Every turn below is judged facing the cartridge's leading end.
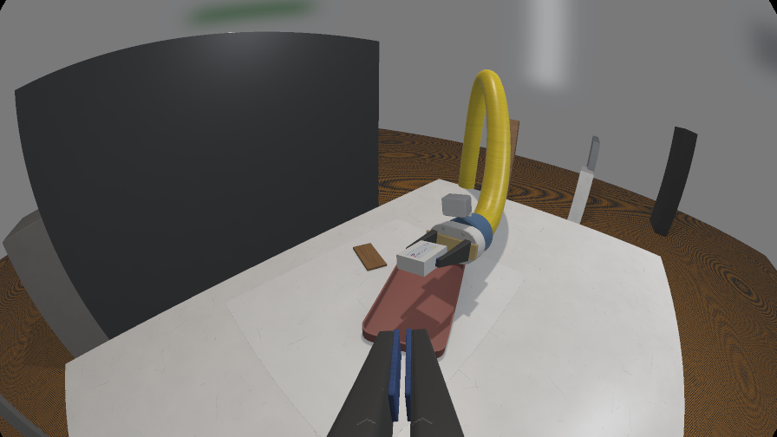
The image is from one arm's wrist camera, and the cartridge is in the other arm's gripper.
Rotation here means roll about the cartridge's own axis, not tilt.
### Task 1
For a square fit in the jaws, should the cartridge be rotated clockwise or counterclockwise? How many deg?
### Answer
clockwise, 3.8°
